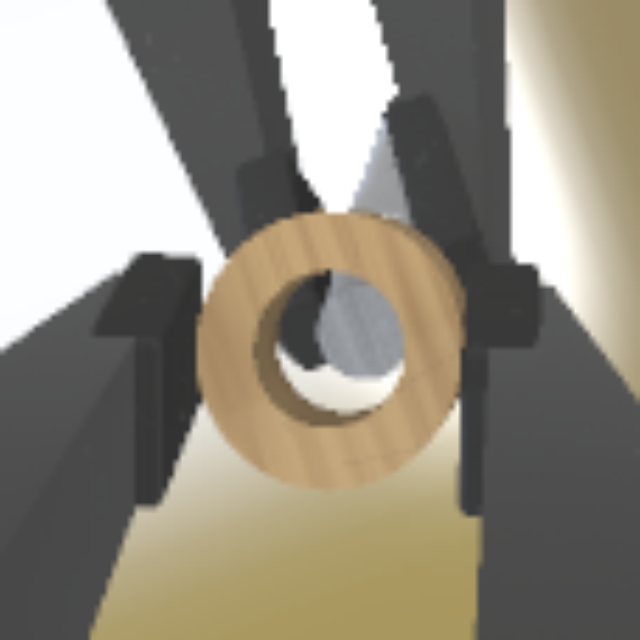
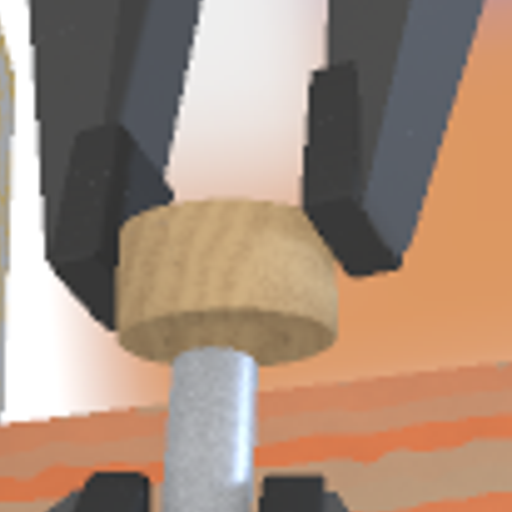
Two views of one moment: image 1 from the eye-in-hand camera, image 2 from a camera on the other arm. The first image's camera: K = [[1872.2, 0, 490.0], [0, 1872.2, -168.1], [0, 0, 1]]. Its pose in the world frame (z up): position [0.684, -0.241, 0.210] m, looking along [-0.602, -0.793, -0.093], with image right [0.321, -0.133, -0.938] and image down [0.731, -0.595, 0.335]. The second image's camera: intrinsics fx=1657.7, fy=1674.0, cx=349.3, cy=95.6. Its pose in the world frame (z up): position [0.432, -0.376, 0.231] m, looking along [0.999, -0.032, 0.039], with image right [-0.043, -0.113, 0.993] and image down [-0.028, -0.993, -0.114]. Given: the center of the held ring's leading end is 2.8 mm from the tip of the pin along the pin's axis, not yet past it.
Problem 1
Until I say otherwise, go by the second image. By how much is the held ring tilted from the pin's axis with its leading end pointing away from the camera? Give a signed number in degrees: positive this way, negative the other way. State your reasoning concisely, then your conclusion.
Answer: Leading end at (227, 340)
10 mm back along its center line: (227, 251)
If it were straight, that would be at (232, 260)
The difference has a component of 10.8 px towards the camera
At about 4.84 px/mm, that's 10.8 / 4.84 = 2.2 mm
Its rear end leans asin(2.2 / 10) = 13° that way, so its leading end points away from the camera
Answer: 13

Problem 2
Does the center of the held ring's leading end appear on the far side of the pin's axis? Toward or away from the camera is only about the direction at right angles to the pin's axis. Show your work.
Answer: The second image: leading end at (227, 340), pin at (215, 368)
The first image: leading end at (347, 338), pin at (365, 332)
Let g be the gap along the axis, d the offset away from the second image's camera, and s the offset to the right in the second image
s ≈ 1.2 mm
In the second image it looks 3.0 mm out along the axis: 0.88 g - 0.47 d = 3.0
In the first image it looks 0.9 mm out along the axis: 0.31 g + 0.71 d + 0.63 s = 0.9
Solving: g = 2.9 mm, d = -1.0 mm
Answer: no
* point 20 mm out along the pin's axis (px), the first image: (345, 405)
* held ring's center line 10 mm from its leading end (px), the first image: (331, 347)
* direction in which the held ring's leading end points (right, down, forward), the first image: [0.06, 0.19, 0.98]
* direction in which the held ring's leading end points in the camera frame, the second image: [0.03, 0.91, -0.41]
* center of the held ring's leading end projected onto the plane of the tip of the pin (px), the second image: (226, 364)
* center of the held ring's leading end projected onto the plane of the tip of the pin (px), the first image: (349, 328)
